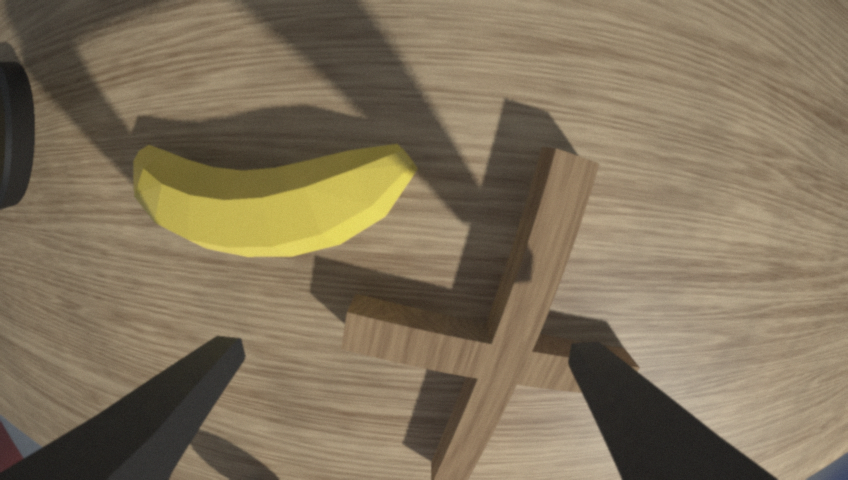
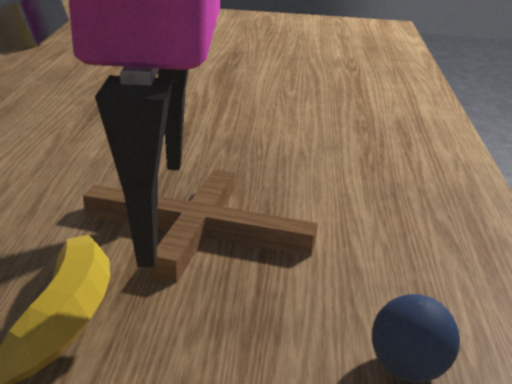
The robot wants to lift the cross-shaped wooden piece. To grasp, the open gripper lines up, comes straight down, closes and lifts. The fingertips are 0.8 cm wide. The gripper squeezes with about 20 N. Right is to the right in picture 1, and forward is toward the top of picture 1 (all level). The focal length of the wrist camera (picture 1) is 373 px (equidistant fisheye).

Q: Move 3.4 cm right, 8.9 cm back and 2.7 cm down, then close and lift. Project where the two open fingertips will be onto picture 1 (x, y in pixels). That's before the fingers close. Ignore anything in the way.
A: [376, 471] and [579, 462]

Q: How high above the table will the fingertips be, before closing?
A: 0.7 cm

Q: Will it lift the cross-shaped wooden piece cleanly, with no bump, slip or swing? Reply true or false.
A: true
